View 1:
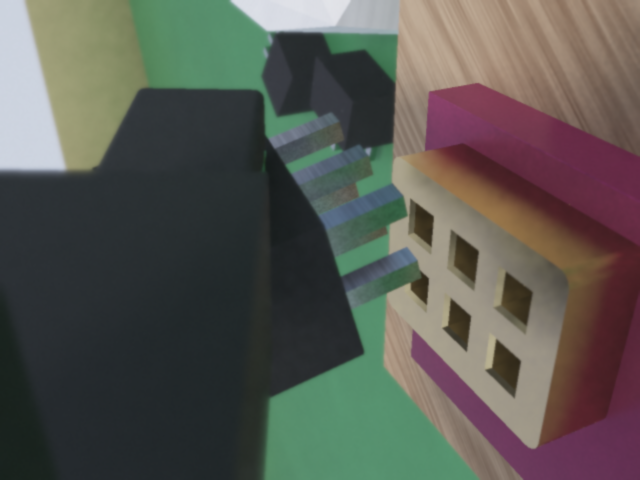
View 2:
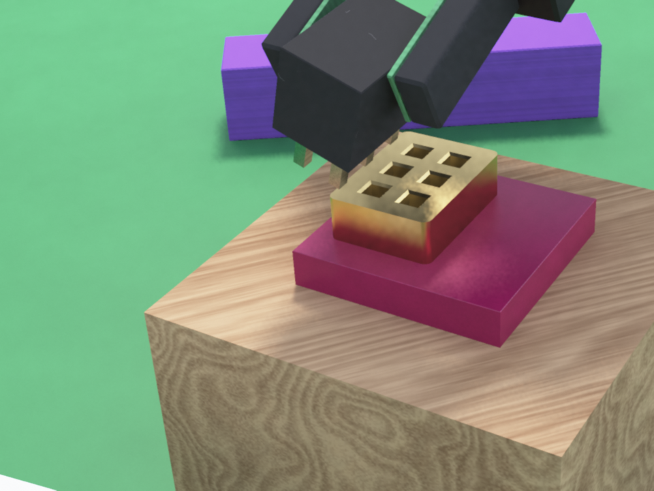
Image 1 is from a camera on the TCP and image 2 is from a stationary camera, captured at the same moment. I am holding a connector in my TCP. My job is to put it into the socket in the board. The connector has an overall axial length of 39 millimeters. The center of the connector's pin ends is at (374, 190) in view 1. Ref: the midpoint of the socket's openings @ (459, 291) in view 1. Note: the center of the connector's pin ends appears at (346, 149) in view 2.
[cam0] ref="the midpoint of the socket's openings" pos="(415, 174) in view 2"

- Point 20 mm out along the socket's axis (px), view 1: (347, 325)
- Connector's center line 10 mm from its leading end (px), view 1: (315, 216)
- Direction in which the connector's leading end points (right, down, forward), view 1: [0.91, -0.40, 0.12]
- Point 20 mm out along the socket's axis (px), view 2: (413, 109)
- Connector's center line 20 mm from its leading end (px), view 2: (355, 94)
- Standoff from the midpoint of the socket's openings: 9.7 mm
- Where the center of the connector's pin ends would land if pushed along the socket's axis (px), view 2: (348, 180)
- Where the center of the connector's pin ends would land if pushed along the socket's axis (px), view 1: (426, 178)
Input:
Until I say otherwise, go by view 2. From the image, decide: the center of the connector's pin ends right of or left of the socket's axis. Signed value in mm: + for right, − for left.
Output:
-18.8
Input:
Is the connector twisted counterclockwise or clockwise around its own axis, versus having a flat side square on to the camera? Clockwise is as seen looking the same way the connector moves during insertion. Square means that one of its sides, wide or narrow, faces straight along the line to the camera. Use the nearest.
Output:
Clockwise
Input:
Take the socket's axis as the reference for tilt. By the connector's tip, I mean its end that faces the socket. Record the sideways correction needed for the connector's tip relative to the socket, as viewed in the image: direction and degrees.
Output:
Right, 10°
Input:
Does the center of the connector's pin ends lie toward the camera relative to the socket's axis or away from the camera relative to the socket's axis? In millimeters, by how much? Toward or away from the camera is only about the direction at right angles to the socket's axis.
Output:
1.6 mm toward
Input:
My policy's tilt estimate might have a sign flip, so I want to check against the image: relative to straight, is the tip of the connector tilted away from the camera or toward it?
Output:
The tip is tilted away from the camera.
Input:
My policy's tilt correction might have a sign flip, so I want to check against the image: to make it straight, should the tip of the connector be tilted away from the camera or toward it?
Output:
The tip should be tilted toward the camera.
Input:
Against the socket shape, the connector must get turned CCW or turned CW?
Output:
CCW
